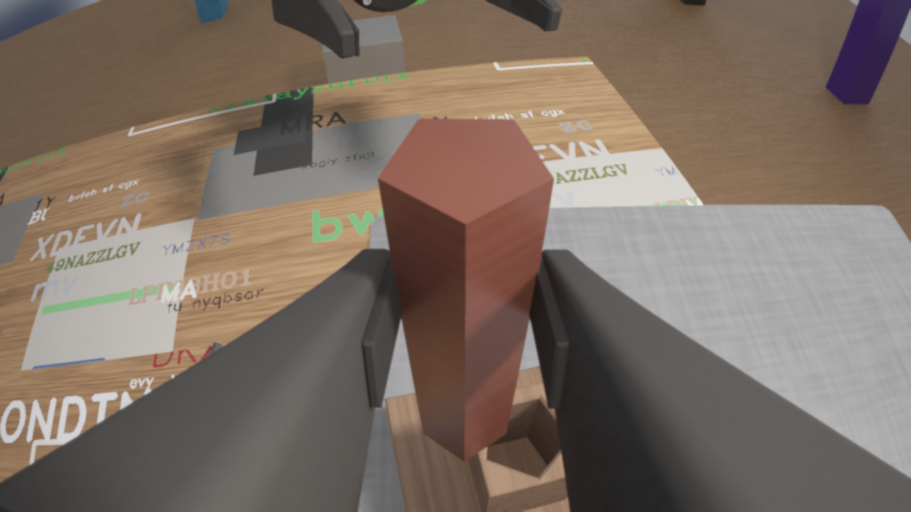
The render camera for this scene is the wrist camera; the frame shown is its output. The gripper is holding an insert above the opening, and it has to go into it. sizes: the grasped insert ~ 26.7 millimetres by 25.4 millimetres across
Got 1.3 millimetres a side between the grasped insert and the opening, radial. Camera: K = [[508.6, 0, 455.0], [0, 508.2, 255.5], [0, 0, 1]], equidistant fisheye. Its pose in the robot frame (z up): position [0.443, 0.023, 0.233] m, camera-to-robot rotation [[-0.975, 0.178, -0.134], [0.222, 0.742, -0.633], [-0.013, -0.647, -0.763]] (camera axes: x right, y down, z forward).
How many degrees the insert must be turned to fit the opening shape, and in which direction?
14° counterclockwise
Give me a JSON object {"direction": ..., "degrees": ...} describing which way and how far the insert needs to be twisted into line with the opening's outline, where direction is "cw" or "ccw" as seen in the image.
{"direction": "ccw", "degrees": 14}
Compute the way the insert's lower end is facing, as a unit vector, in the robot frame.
[0.00, 0.00, -1.00]
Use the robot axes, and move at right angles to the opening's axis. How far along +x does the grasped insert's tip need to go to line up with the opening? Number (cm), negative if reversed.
-1.96
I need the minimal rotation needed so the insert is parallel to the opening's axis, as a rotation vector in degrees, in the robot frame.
[0, 0, 0]
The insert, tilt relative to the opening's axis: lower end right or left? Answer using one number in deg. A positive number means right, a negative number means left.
0
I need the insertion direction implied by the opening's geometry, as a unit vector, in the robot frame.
[0.00, 0.00, -1.00]
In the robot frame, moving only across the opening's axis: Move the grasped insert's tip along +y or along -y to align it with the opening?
+y
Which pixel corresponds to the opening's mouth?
x=525, y=435
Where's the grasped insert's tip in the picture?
x=464, y=421
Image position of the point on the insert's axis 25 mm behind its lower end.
x=465, y=389
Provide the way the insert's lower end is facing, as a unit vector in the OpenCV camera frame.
[0.01, 0.65, 0.76]
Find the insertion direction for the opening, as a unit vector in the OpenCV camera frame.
[0.01, 0.65, 0.76]
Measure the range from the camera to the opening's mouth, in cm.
17.8 cm
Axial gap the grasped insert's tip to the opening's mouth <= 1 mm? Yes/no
no
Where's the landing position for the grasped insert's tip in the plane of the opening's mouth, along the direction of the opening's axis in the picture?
x=464, y=431
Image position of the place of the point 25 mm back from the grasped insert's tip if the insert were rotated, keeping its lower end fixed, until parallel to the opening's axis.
x=465, y=389
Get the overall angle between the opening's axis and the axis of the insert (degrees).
0°
